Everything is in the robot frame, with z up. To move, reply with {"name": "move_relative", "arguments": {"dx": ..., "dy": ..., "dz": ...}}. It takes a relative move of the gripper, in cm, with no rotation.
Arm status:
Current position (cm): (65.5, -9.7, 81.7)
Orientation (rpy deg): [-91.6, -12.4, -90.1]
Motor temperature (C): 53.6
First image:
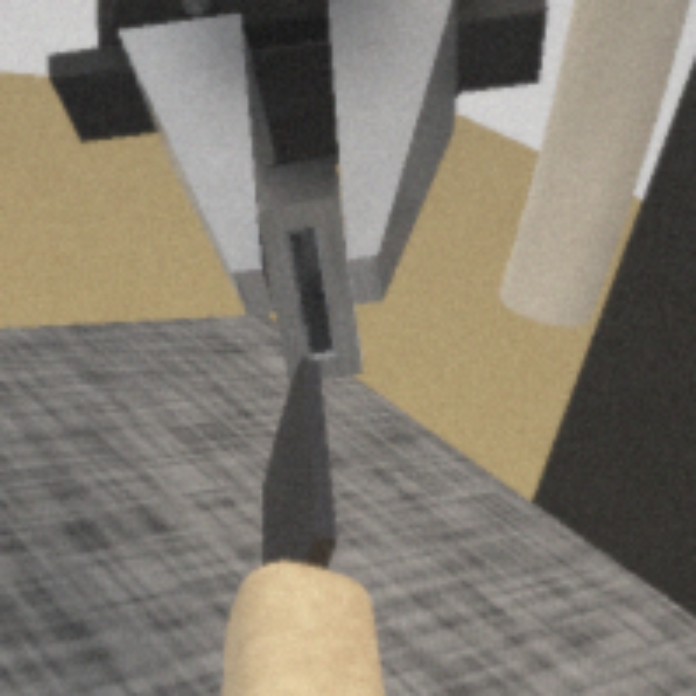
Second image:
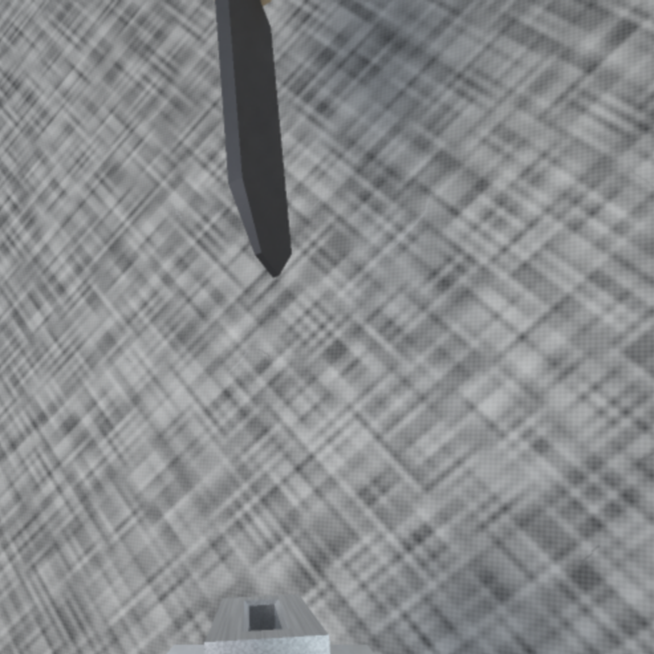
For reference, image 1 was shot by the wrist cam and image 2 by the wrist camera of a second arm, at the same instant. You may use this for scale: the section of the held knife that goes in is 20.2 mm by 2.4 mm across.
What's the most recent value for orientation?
[-91.6, -12.4, -90.1]

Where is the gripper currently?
(65.5, -9.7, 81.7)
